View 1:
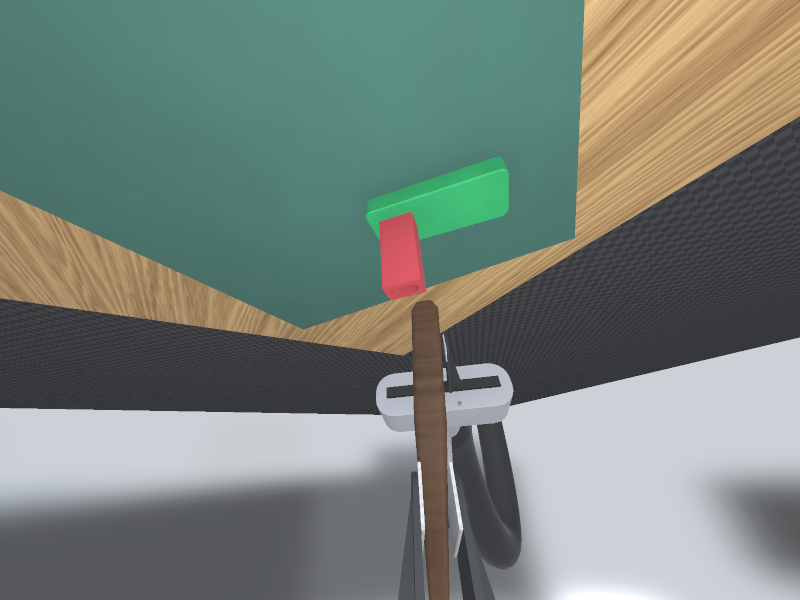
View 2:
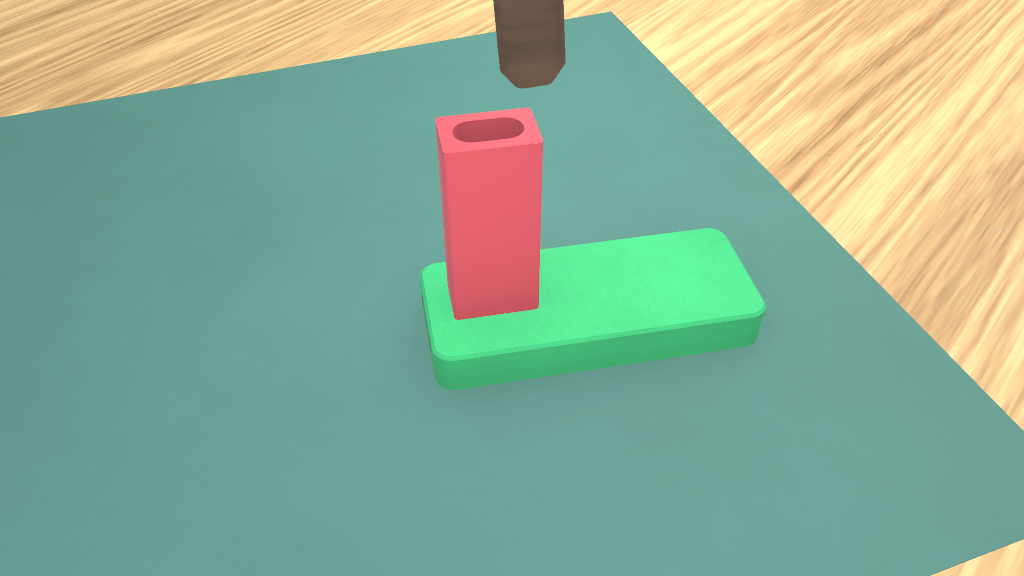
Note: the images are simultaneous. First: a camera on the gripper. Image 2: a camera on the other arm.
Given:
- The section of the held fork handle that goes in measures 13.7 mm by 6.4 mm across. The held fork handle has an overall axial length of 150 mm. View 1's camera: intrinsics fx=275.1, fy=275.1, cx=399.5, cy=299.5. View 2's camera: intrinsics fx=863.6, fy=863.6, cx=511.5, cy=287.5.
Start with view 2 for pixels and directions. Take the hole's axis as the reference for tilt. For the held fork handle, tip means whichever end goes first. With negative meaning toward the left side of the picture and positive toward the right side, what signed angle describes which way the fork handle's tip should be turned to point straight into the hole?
-4.2°
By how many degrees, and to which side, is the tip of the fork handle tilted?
4.2° to the right
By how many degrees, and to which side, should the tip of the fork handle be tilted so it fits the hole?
4.2° to the left
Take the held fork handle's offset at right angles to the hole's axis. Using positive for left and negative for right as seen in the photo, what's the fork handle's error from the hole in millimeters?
-9.6 mm
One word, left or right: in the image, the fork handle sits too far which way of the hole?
right
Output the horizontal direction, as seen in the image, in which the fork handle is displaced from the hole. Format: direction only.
right
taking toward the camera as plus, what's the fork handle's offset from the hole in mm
-2.0 mm
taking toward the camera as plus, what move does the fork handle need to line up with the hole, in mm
+2.0 mm
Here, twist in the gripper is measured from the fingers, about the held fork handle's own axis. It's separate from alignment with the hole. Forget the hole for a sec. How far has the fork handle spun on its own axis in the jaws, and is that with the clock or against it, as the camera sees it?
17.4 degrees against the clock
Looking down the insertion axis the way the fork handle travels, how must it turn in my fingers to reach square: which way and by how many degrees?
Clockwise, 17.4 degrees
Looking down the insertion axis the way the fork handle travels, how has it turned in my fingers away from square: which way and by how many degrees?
Counterclockwise, 17.4 degrees
